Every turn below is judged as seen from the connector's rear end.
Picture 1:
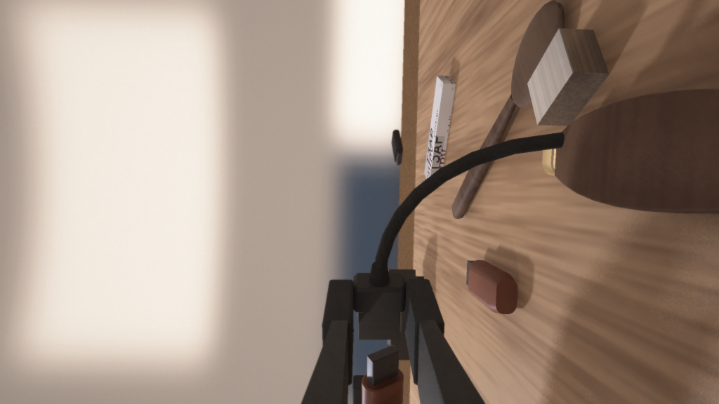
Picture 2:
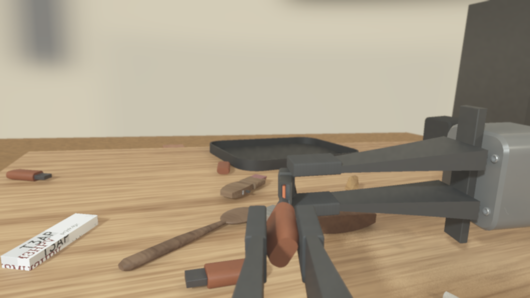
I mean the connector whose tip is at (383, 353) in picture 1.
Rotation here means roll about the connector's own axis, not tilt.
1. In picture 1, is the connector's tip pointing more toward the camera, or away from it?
toward
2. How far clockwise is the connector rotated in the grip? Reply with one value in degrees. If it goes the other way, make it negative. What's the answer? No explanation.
30
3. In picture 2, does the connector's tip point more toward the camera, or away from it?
away
